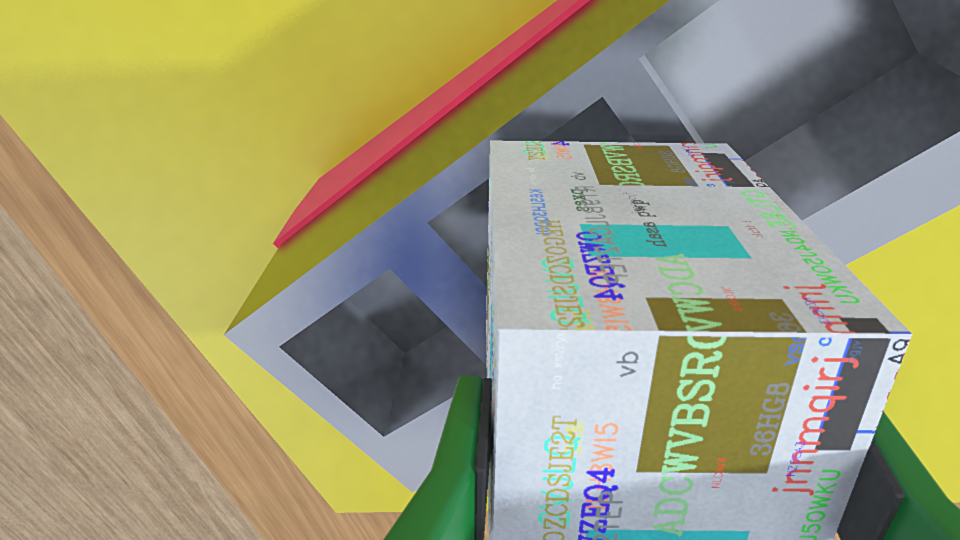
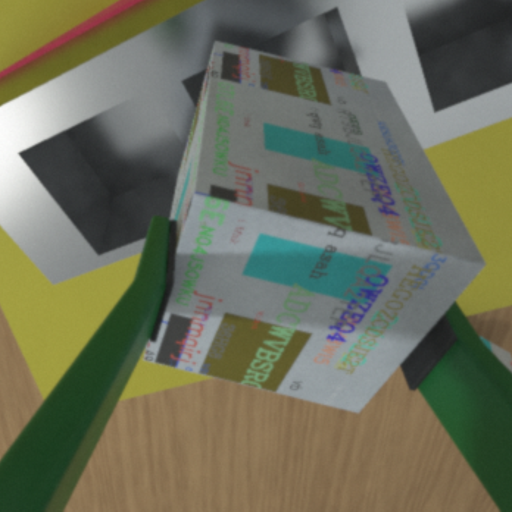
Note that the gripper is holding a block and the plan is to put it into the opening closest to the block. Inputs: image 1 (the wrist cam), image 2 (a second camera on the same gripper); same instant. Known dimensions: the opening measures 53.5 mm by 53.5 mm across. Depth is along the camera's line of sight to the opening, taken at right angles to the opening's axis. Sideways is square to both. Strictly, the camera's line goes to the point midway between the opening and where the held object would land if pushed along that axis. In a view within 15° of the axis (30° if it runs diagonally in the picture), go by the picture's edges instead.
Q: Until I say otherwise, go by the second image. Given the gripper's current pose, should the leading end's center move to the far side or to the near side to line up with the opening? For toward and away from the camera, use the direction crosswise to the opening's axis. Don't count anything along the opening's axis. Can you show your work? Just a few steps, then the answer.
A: The second image: leading end at (272, 133), opening at (285, 112)
The first image: leading end at (597, 247), opening at (573, 240)
Let g be the gap along the axis, d the offset away from the second image's camera, and s the offset to the right in the second image
s ≈ -6.2 mm
In the second image it looks 5.1 mm out along the axis: 0.47 g + 0.88 d + 0.03 s = 5.1
In the first image it looks 2.2 mm out along the axis: 0.5 g - 0.8 d + 0.34 s = 2.2
Solving: g = 9.8 mm, d = 0.8 mm
So: Near side
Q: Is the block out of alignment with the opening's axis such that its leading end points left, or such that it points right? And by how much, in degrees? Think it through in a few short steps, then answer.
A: Leading end at (272, 133)
50 mm back along its center line: (281, 236)
If it were straight, that would be at (298, 231)
The difference has a component of 17.7 px left
At about 4.14 px/mm, that's 17.7 / 4.14 = 4.3 mm
Its back end leans asin(4.3 / 50) = 5° that way, so its leading end points right
So: 5° right
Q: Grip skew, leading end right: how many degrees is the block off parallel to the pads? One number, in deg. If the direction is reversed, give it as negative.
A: 4
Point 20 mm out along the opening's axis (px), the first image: (577, 283)
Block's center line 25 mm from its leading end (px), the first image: (614, 301)
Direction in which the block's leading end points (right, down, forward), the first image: [0.00, -0.48, 0.88]
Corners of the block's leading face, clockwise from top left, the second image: (215, 40), (385, 81), (319, 210), (178, 175)
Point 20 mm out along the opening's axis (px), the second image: (295, 141)
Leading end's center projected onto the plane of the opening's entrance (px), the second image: (268, 119)
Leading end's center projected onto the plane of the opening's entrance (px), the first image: (594, 227)
